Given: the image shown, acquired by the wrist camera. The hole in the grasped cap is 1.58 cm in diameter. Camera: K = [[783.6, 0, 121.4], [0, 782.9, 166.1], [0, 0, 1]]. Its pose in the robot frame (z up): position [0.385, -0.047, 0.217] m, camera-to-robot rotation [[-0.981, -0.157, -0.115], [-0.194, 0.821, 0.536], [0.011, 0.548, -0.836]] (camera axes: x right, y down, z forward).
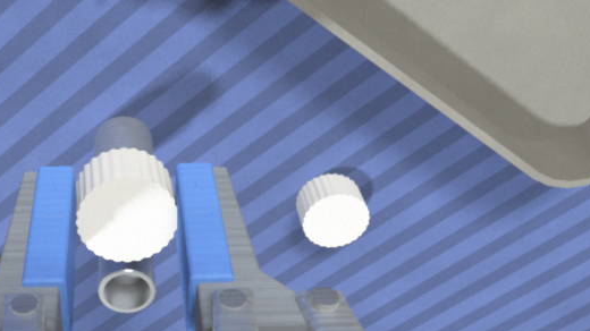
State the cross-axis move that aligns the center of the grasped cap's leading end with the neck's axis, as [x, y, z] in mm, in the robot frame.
[-7.1, 31.4, 0.0]
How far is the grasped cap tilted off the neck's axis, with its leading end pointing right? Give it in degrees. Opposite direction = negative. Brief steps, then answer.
Leading end at [123, 190]
10 mm back along its center line: [126, 215]
If it were straight, that would be at [124, 217]
The difference has a component of 2.6 px right
At about 4.72 px/mm, that's 2.6 / 4.72 = 0.6 mm
Its rear end leans asin(0.6 / 10) = 3° that way, so its leading end points left
Answer: -3
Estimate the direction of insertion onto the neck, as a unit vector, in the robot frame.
[0.00, 0.00, -1.00]
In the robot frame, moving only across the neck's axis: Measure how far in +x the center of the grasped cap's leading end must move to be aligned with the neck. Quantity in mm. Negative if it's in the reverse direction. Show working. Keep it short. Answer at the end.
Move right ≈ 0.2 mm, along [-0.98, -0.21, 0.00]
Move away from the camera ≈ 32.2 mm, along [-0.21, 0.98, 0.00]
x: 0.2 × -0.98 + 32.2 × -0.21 = -7.0 mm
Answer: -7.0
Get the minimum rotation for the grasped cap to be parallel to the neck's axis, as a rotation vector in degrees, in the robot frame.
[-4, 2, 0]
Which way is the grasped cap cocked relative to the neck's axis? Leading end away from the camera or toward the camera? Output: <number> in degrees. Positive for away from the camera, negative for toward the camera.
3
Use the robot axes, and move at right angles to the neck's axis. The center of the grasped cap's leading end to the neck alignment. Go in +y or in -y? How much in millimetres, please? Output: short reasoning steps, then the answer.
Move right ≈ 0.2 mm, along [-0.98, -0.21, 0.00]
Move away from the camera ≈ 32.2 mm, along [-0.21, 0.98, 0.00]
y: 0.2 × -0.21 + 32.2 × 0.98 = 31.5 mm
Answer: +y, 31.5 mm
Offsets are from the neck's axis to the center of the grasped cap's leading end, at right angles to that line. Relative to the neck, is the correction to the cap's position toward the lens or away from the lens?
Away from the lens
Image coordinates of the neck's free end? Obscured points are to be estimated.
[127, 292]
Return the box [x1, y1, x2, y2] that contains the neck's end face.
[98, 270, 155, 313]
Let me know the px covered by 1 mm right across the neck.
4.0
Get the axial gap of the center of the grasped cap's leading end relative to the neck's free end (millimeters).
1.9 mm
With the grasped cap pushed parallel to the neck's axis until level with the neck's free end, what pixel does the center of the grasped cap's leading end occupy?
[123, 185]
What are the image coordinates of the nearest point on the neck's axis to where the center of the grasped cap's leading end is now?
[127, 297]
